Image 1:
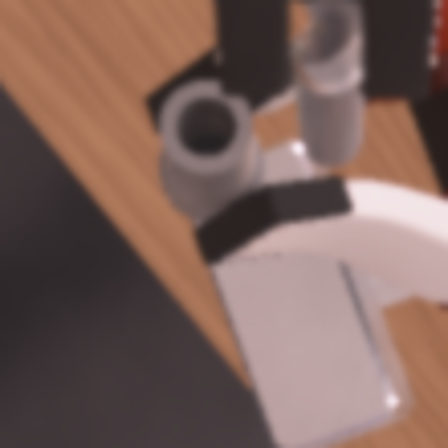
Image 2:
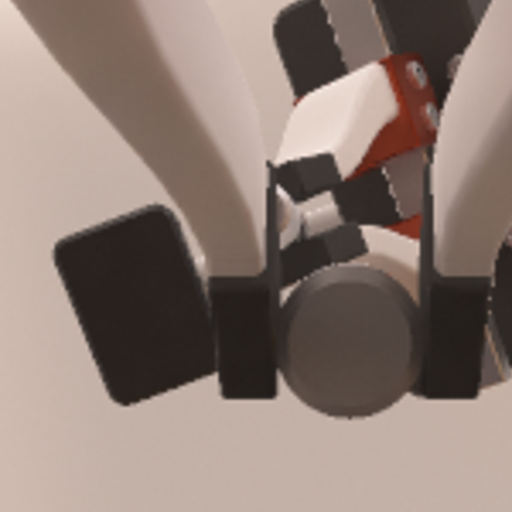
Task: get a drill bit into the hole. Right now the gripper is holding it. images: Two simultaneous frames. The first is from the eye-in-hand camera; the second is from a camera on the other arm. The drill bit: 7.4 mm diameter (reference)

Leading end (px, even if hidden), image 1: [331, 138]
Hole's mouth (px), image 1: [206, 127]
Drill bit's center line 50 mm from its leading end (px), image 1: [328, 1]
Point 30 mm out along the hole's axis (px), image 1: [198, 56]
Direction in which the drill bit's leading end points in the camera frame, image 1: [0.03, 0.06, 1.00]
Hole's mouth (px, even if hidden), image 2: [349, 322]
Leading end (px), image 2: [261, 210]
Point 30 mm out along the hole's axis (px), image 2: [349, 304]
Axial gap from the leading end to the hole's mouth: 18 mm
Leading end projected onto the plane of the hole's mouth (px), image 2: [252, 211]
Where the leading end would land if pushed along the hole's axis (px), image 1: [324, 174]
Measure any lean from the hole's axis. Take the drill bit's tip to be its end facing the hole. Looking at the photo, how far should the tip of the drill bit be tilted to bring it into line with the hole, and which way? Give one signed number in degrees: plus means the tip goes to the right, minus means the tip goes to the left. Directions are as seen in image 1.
-3°
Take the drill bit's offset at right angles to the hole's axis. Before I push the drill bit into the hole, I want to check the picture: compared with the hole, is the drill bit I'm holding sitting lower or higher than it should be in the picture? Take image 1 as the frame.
lower
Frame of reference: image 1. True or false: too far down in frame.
True
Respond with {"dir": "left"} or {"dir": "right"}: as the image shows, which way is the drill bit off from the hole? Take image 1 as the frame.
{"dir": "right"}
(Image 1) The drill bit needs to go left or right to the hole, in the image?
Left
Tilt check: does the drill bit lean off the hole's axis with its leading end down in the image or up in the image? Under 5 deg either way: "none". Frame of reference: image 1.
none
